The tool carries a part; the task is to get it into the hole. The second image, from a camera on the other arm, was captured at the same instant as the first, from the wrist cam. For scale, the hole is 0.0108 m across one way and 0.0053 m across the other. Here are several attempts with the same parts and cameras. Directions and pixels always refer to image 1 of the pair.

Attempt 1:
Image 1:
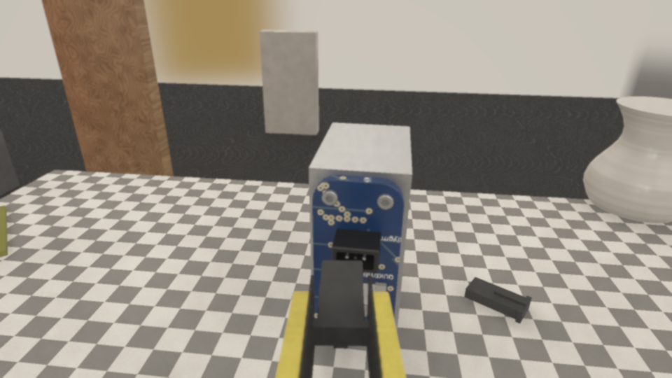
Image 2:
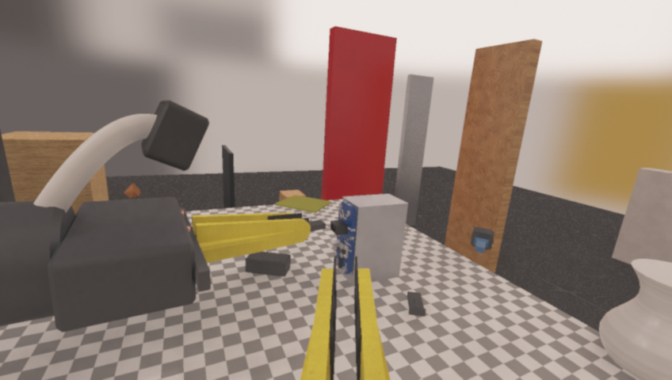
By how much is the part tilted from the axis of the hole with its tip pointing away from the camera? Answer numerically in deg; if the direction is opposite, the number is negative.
-1

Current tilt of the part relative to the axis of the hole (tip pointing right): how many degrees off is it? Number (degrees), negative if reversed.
-7

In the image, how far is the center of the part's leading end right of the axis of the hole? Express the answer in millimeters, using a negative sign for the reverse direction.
-3.1
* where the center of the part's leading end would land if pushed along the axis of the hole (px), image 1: (345, 250)
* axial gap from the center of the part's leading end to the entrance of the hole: 8.2 mm

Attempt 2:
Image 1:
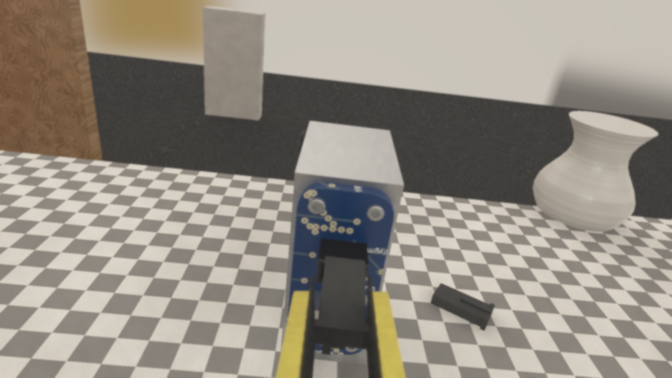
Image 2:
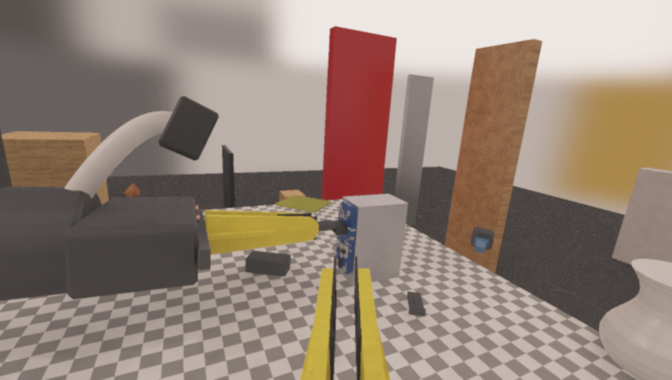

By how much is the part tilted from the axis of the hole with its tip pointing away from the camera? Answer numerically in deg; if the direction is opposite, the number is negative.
-4

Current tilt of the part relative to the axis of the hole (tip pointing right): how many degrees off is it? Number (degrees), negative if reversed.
+1

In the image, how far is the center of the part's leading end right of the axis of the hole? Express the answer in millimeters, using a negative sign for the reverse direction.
+0.7
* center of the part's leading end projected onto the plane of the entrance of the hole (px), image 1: (344, 264)
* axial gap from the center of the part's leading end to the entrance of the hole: 0.4 mm

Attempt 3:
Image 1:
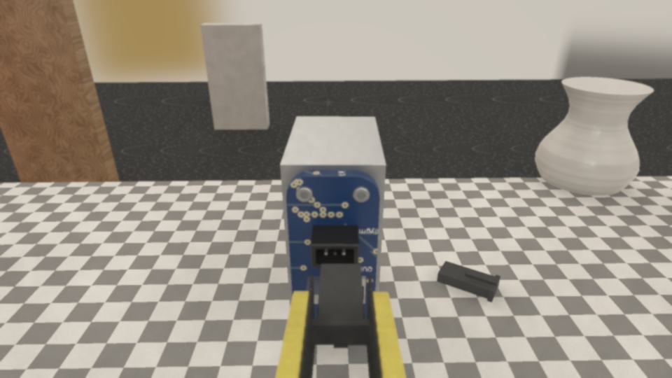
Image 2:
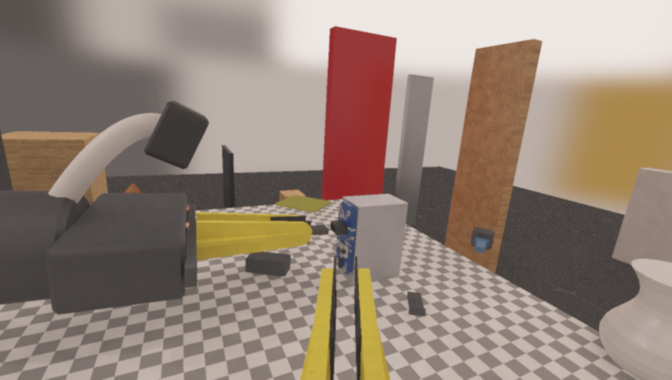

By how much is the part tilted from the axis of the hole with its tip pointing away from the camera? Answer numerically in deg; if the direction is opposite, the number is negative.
+3

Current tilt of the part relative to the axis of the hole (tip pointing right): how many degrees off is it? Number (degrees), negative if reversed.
0

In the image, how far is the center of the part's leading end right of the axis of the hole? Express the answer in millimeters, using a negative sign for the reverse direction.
+1.7
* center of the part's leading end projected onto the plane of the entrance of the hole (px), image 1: (341, 256)
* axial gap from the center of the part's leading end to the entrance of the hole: 6.5 mm

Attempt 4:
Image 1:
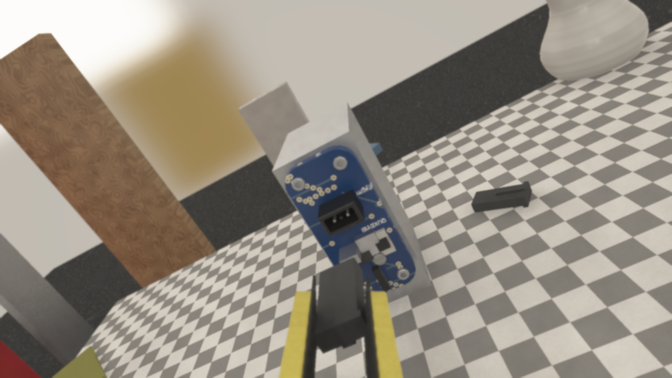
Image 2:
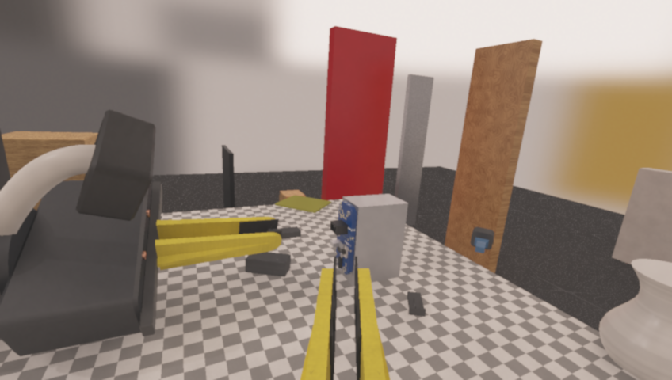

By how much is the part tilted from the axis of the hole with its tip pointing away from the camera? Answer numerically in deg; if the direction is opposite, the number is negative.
0

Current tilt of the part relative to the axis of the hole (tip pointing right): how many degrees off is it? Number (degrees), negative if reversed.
0

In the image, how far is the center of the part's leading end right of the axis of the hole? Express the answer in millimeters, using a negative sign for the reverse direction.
-0.1
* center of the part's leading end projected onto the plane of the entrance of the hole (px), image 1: (340, 220)
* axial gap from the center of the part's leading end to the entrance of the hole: 29.3 mm

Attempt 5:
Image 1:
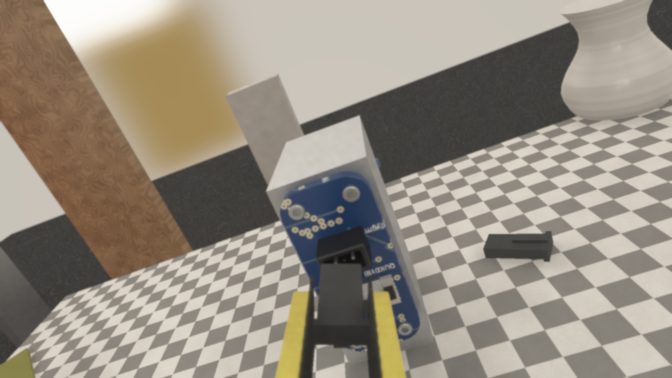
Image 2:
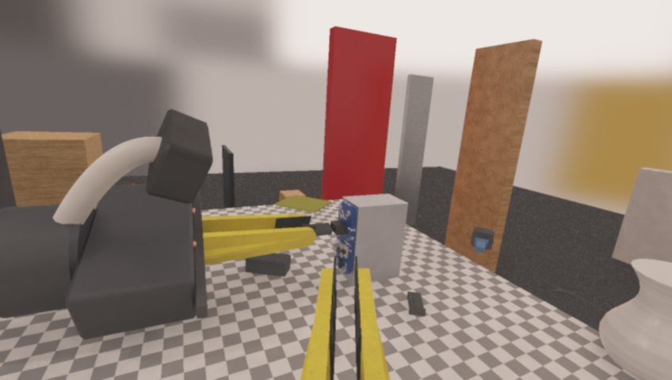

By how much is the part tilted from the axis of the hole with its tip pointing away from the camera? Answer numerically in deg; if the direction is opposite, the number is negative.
0

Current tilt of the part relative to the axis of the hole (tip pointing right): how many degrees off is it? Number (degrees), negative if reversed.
0

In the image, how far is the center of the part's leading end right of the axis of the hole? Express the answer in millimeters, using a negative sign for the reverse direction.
-1.0
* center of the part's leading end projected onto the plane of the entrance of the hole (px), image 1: (340, 266)
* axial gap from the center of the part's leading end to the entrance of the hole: 2.0 mm

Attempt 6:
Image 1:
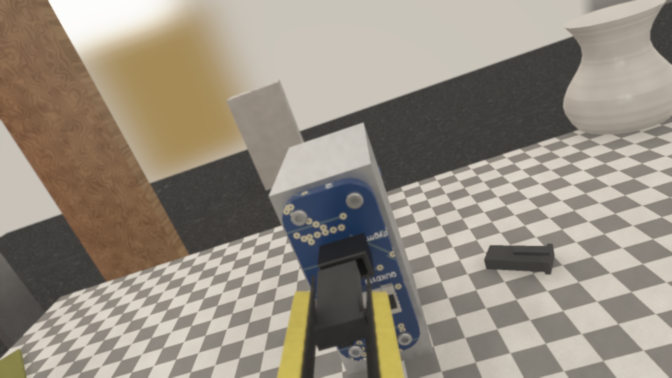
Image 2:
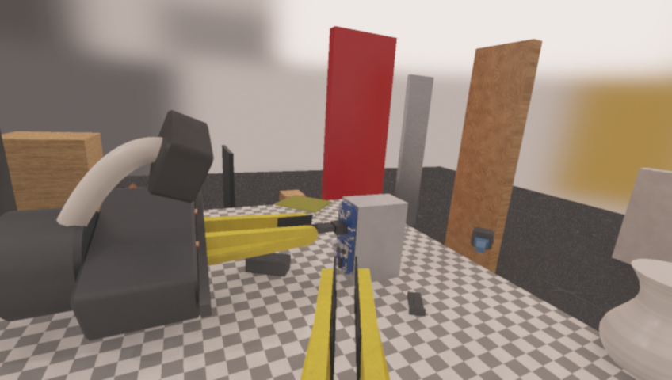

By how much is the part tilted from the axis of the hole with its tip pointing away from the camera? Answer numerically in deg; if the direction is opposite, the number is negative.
+1

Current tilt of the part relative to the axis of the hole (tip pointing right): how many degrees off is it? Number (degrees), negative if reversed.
-2

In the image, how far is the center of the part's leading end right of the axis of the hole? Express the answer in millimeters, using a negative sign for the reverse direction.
-2.0
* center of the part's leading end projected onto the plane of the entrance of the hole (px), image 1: (338, 272)
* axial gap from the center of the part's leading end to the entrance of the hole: 0.3 mm
